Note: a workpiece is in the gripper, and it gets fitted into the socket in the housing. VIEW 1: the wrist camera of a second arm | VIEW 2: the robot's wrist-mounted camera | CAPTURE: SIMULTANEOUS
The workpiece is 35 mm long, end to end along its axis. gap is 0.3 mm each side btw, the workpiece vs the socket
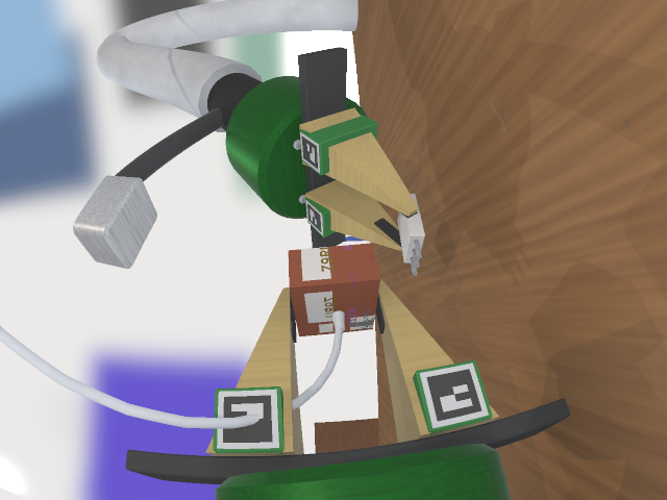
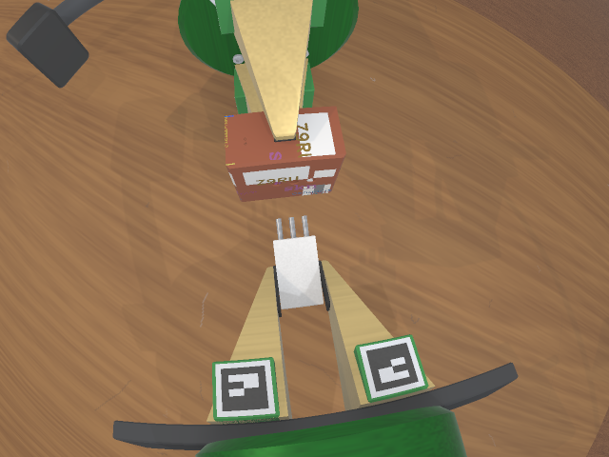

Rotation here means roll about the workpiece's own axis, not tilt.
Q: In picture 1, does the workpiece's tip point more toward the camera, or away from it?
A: Toward
